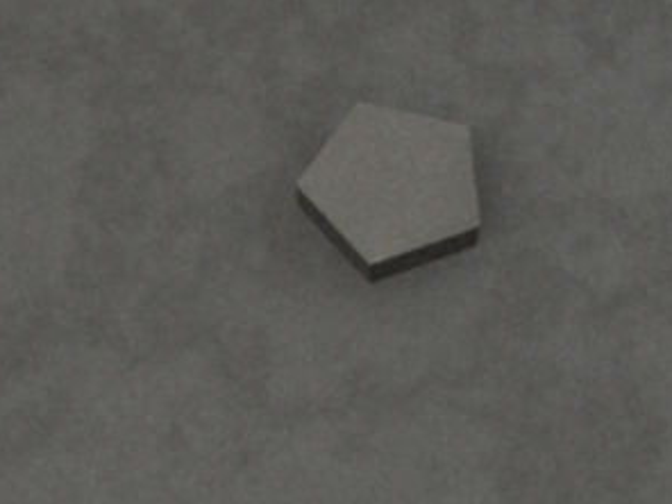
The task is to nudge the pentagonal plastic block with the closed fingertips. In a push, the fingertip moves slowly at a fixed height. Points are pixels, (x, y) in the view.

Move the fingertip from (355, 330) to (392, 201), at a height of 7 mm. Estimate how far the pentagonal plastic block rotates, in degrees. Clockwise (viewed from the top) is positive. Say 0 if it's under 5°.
0

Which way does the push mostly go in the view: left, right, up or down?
up
